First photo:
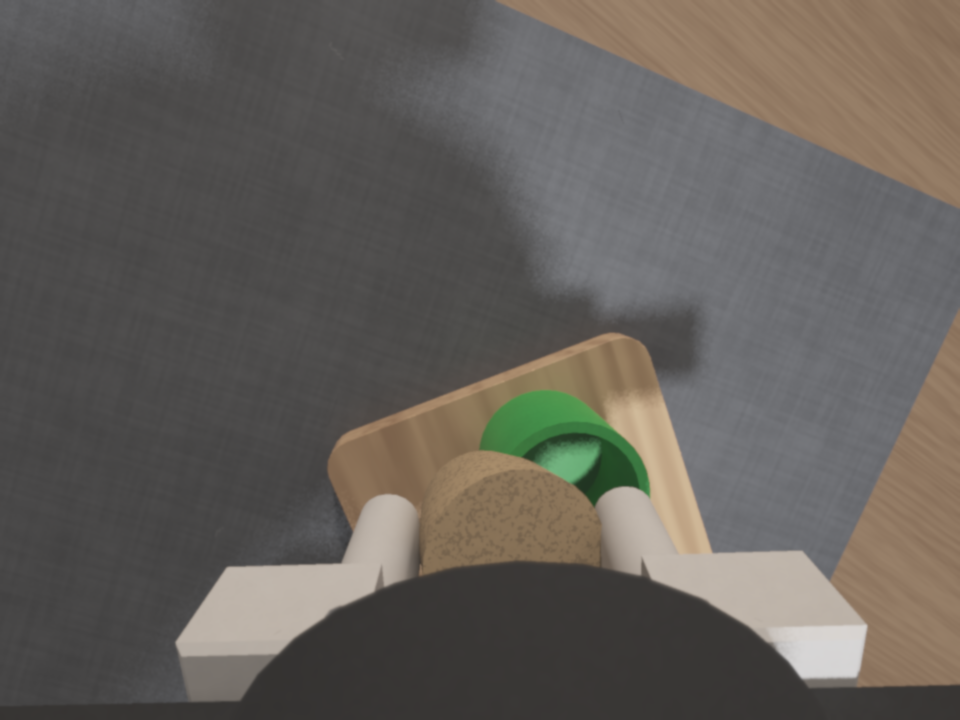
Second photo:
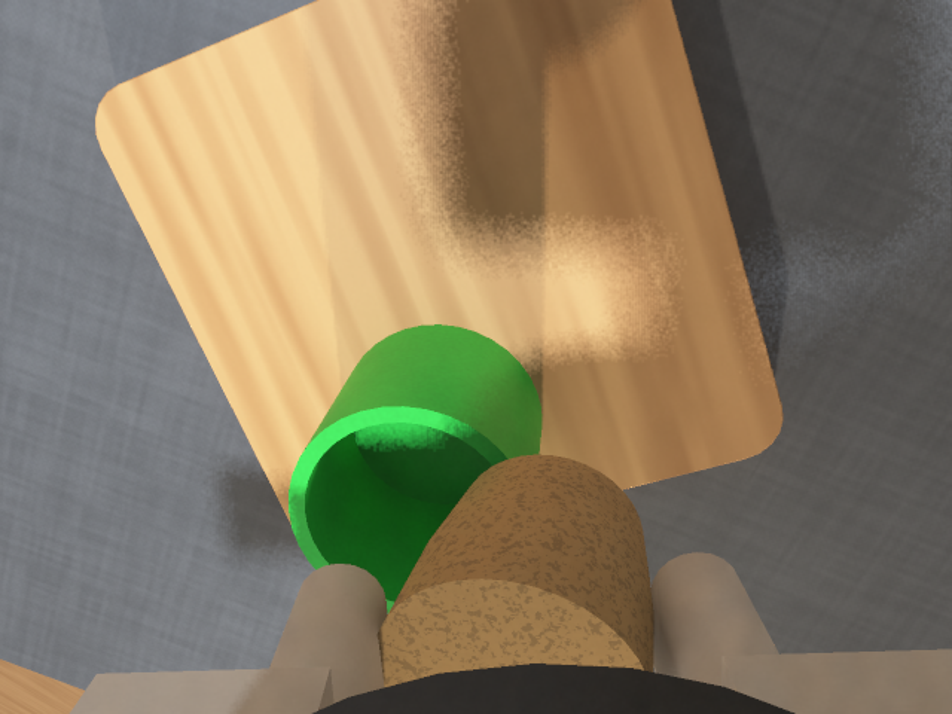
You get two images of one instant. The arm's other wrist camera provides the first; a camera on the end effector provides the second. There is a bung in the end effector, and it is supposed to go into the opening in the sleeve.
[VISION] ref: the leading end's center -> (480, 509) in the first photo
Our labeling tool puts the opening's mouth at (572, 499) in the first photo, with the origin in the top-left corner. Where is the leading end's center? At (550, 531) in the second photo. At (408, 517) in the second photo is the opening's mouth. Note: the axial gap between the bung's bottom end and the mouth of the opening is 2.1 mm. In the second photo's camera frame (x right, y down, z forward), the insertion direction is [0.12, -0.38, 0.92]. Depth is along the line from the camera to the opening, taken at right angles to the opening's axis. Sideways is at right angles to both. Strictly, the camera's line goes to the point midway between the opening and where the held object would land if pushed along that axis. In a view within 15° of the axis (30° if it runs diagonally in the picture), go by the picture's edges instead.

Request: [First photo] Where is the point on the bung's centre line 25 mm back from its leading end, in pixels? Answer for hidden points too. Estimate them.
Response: (511, 554)

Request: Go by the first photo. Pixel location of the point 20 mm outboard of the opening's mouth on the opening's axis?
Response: (598, 540)

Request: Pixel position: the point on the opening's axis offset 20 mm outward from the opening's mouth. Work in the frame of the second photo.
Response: (378, 604)

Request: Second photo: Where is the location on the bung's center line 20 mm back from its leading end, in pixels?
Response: (523, 633)

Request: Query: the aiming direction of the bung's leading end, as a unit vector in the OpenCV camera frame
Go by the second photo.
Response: [0.24, -0.46, 0.86]

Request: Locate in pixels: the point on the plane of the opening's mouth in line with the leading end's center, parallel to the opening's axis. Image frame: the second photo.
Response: (550, 523)

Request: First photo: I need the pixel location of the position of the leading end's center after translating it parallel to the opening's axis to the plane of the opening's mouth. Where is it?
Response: (480, 505)

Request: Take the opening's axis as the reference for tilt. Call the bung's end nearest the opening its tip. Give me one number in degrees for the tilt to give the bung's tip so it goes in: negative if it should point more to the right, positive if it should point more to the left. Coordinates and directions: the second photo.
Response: +6°

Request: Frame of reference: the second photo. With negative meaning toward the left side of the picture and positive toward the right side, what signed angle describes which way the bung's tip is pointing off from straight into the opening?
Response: +6°

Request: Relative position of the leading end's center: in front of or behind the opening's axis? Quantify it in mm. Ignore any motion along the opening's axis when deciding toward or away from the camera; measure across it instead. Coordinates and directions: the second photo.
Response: in front, 4.2 mm

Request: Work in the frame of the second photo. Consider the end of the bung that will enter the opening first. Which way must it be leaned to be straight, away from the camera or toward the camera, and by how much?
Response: Away from the camera, 6°

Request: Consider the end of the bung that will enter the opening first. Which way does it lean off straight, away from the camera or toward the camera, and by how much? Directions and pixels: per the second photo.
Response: Toward the camera, 6°

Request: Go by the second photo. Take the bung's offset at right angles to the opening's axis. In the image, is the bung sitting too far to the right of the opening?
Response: Yes

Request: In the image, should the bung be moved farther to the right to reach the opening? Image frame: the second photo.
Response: No

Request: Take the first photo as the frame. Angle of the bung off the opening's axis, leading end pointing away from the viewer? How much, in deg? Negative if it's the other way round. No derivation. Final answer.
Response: 2

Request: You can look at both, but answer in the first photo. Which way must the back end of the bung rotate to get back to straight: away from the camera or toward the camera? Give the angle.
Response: Away from the camera, 2°
